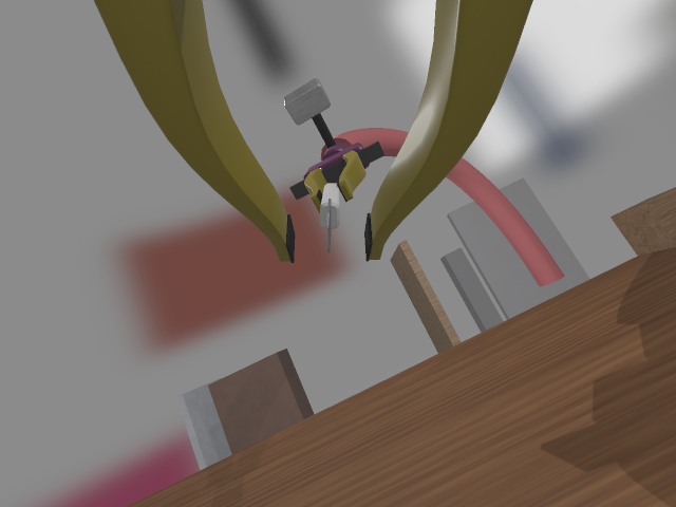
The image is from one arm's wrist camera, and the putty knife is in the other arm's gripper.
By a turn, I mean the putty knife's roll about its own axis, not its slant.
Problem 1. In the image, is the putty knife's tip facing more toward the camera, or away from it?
Toward
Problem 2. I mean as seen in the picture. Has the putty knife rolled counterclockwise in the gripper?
No
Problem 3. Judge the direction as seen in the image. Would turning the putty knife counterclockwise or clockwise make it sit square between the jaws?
Counterclockwise
